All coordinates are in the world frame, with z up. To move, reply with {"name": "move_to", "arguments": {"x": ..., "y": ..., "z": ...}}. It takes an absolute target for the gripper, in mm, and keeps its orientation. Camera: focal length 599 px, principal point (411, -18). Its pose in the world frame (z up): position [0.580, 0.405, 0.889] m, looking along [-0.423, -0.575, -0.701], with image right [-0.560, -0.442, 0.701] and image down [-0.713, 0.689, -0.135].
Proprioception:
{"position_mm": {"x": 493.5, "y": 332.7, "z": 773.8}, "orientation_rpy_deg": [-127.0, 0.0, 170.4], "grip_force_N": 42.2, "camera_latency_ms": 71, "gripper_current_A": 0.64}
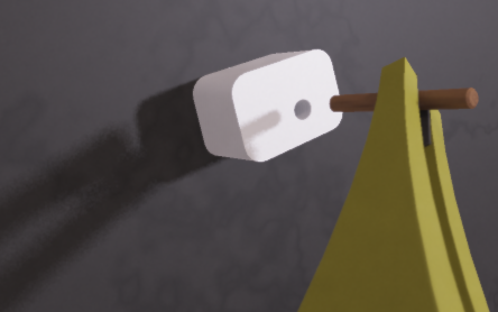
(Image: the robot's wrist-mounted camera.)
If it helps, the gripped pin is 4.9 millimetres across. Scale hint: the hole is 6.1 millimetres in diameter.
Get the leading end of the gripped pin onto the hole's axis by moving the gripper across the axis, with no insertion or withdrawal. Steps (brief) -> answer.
Now at {"x": 493.5, "y": 332.7, "z": 773.8}
Move by {"x": -0.9, "y": 1.6, "z": 0.0}
x: 493.5 - 0.9 = 492.6
y: 332.7 + 1.6 = 334.3
z: 773.8 + 0.0 = 773.8
Final answer: {"name": "move_to", "arguments": {"x": 492.6, "y": 334.3, "z": 773.8}}

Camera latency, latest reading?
71 ms

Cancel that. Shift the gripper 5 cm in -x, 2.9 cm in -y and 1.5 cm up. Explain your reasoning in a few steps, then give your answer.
Now at {"x": 493.5, "y": 332.7, "z": 773.8}
Move by {"x": -50.0, "y": -29.0, "z": 15.0}
x: 493.5 - 50.0 = 443.5
y: 332.7 - 29.0 = 303.7
z: 773.8 + 15.0 = 788.8
Final answer: {"name": "move_to", "arguments": {"x": 443.5, "y": 303.7, "z": 788.8}}
